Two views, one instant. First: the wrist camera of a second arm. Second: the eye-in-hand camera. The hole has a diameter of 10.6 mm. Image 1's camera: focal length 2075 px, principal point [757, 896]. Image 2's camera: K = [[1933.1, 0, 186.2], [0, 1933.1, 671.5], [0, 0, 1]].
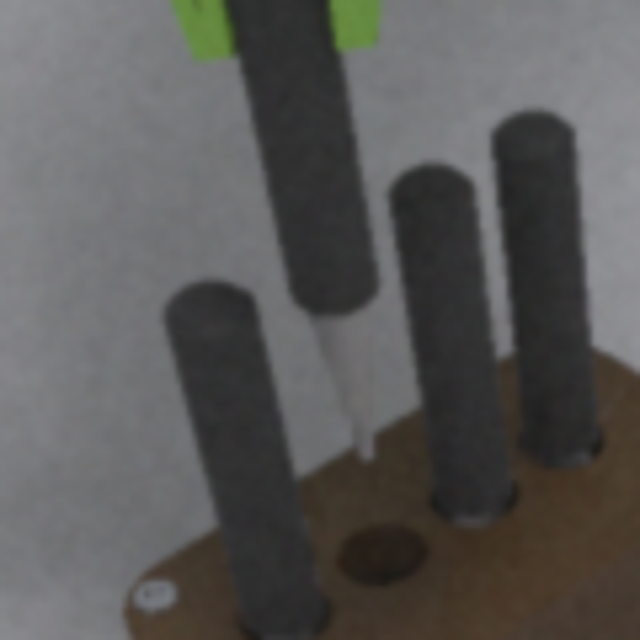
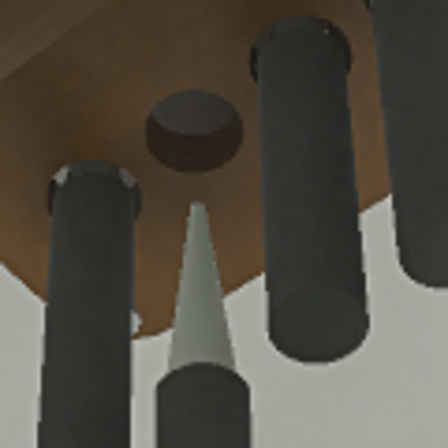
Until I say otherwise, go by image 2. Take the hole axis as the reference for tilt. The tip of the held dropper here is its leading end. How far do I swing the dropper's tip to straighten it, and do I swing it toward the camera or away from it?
7°, away from the camera
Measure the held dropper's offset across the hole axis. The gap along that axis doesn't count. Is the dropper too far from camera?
No
